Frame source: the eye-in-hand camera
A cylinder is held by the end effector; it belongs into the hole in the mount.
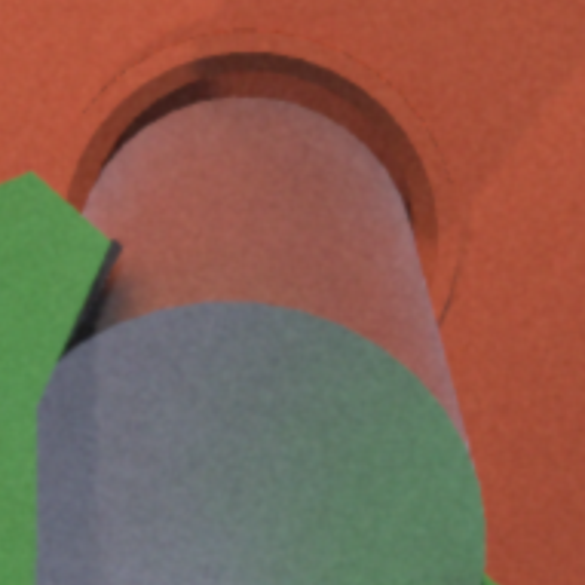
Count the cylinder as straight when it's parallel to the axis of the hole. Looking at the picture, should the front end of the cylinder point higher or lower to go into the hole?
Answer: lower

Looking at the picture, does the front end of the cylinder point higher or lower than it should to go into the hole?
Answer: higher
